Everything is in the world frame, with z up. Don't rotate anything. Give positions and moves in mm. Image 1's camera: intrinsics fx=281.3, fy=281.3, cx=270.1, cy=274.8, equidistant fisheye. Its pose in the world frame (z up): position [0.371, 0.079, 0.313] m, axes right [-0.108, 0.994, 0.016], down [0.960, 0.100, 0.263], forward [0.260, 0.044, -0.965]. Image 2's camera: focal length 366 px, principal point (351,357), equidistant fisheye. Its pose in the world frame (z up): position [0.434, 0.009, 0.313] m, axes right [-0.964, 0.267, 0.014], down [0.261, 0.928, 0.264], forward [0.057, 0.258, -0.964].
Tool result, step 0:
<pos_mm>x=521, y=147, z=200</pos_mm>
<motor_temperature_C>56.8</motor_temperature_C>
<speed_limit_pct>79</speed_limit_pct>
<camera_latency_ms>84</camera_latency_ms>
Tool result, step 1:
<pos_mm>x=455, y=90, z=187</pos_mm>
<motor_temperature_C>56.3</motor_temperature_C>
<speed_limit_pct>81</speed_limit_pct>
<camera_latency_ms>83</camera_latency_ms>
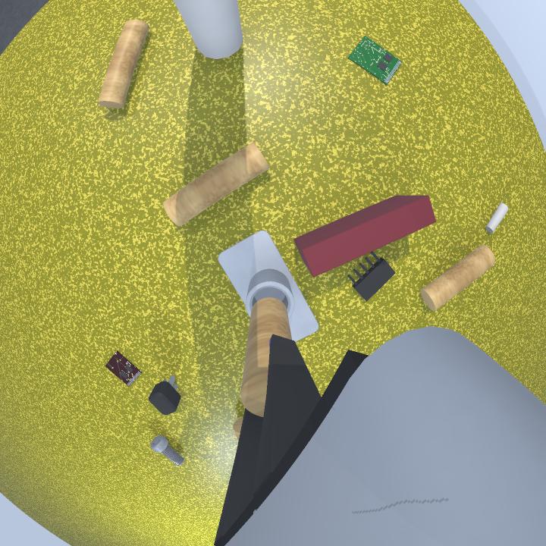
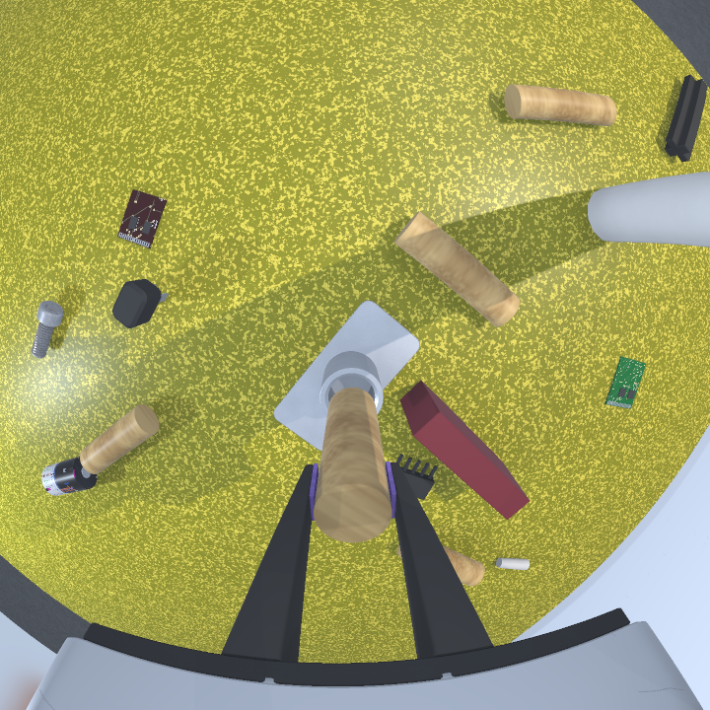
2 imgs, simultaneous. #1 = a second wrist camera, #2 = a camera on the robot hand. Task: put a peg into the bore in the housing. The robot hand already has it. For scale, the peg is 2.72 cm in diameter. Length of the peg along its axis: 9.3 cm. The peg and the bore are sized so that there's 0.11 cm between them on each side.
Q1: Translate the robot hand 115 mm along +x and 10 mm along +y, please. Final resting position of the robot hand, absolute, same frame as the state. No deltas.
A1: x=570, y=100, z=187
